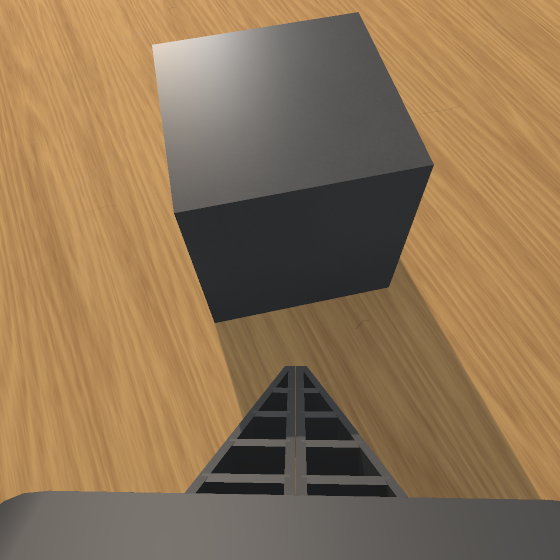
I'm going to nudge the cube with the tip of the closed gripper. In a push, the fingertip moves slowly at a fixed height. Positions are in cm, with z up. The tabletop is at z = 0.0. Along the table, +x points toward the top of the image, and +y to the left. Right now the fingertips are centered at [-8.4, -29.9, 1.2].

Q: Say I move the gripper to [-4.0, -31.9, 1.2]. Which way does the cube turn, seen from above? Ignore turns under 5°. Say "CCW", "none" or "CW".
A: CCW

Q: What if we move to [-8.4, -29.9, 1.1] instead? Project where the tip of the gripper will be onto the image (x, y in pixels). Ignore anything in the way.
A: [295, 377]

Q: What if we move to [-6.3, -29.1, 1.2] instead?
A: [269, 311]
